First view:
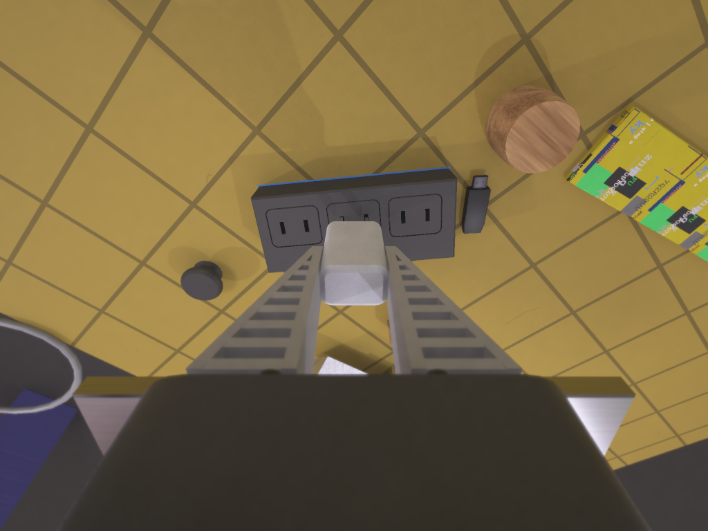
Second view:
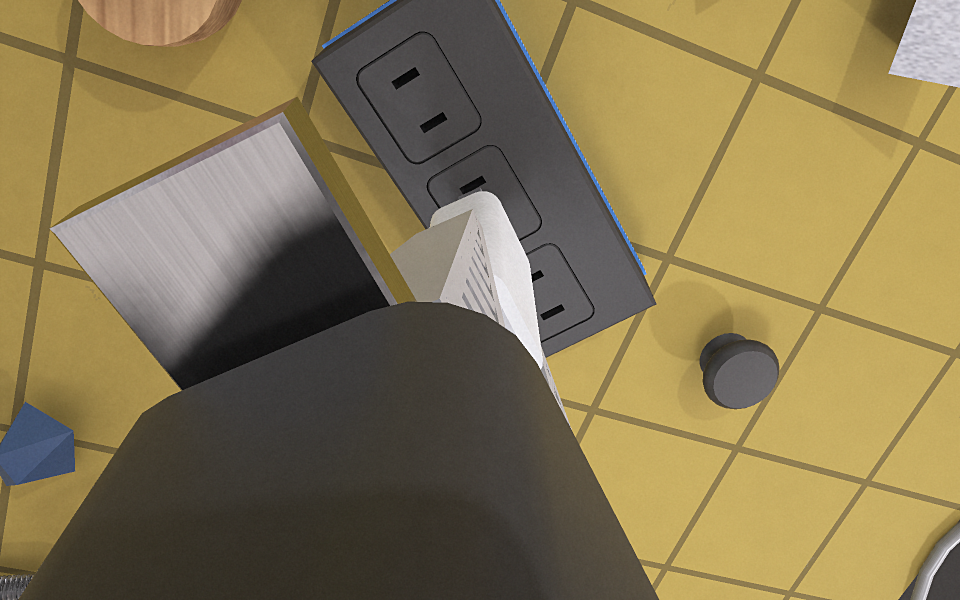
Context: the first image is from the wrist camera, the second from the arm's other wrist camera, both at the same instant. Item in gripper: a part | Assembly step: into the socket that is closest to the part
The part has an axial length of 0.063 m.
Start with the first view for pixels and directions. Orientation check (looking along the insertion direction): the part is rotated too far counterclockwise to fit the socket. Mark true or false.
False

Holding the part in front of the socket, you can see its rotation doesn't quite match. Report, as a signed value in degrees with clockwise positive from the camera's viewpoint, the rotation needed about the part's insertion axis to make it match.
-6 degrees

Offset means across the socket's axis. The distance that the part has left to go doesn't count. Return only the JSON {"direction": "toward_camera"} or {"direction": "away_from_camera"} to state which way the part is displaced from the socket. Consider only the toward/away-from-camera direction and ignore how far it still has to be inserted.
{"direction": "toward_camera"}

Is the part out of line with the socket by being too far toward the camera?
Yes
